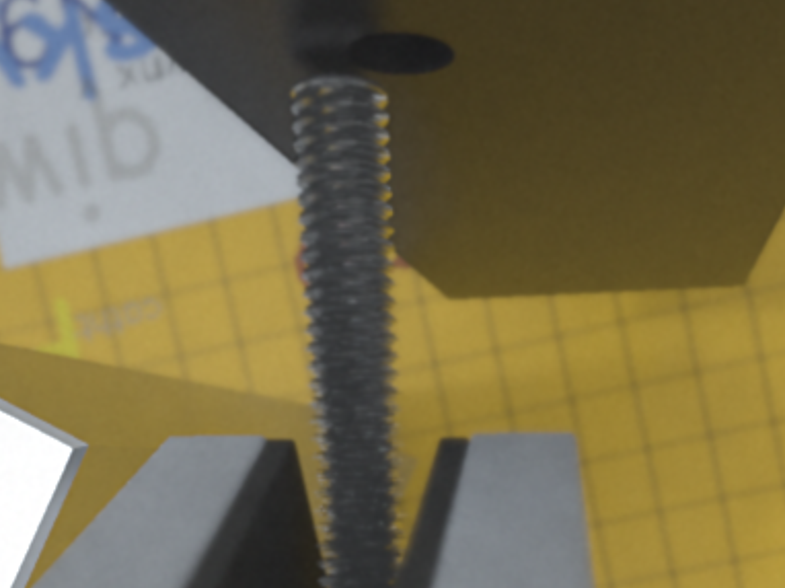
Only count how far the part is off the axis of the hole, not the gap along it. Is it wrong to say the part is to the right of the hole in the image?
Yes
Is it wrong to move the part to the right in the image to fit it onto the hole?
No
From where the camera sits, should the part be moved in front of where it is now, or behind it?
in front
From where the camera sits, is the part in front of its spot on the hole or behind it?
behind
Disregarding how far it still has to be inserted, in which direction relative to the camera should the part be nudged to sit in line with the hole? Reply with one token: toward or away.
toward
